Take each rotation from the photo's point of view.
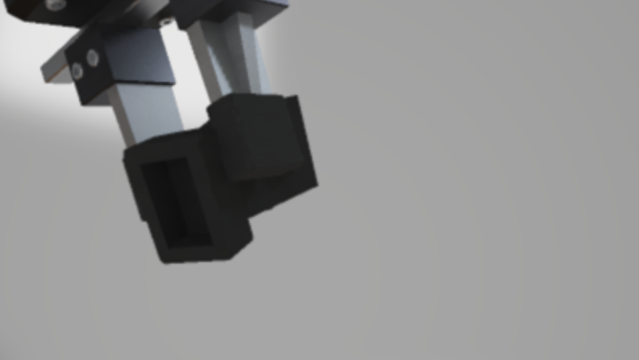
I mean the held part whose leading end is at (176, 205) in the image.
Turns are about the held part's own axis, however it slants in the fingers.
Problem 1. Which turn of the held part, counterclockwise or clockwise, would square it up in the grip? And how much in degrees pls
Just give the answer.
counterclockwise, 15 degrees
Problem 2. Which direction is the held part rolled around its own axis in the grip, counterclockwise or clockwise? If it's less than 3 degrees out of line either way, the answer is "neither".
clockwise
